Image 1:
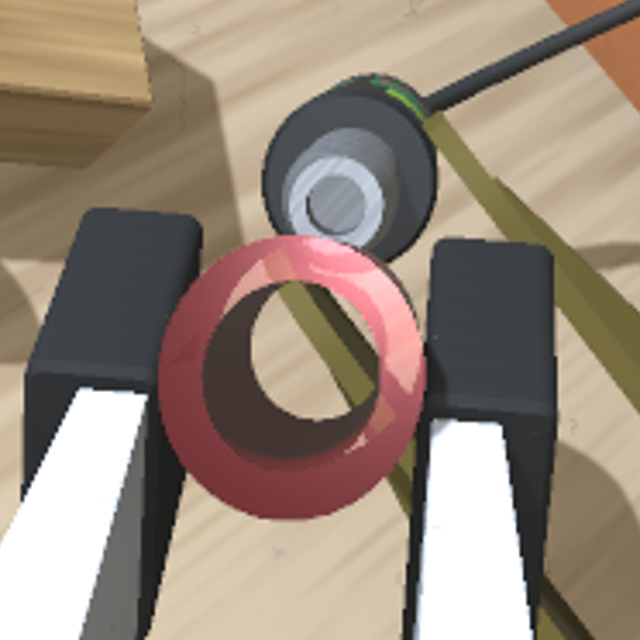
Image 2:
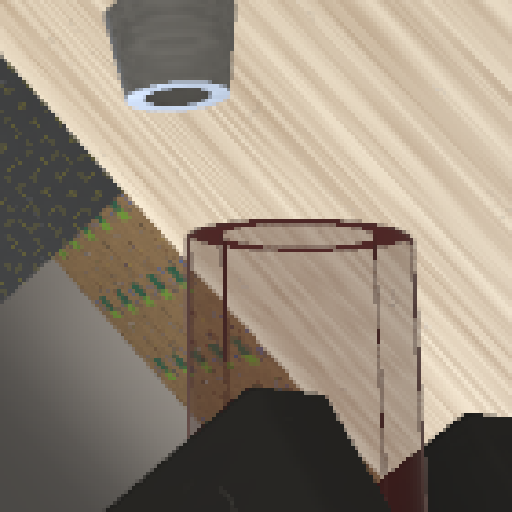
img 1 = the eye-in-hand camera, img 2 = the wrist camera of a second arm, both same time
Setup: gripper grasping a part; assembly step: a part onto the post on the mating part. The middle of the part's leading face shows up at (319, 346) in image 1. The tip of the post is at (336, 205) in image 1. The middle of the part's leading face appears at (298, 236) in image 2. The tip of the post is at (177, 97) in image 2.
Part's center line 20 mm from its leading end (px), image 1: (306, 359)
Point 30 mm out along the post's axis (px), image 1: (315, 242)
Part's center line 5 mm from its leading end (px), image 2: (300, 311)
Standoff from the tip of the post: 12.0 mm
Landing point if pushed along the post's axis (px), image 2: (278, 67)
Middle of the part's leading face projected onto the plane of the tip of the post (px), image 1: (327, 323)
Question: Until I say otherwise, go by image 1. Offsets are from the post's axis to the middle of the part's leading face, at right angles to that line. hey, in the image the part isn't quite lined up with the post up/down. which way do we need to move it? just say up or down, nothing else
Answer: up
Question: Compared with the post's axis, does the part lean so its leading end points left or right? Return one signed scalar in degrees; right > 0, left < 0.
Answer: -1
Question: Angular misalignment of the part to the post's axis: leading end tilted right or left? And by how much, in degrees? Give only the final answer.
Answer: 1° left
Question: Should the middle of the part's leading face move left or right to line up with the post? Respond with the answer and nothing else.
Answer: Right
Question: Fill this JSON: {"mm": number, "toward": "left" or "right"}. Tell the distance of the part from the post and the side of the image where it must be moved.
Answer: {"mm": 0.6, "toward": "right"}
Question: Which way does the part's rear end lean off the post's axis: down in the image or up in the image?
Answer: Up
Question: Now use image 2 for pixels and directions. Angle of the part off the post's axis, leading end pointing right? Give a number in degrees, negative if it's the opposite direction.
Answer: +5
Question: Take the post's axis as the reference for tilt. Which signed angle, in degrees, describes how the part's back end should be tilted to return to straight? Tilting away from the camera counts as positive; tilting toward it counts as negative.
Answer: -3°
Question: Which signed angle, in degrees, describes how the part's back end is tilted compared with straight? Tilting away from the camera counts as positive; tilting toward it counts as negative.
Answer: +3°
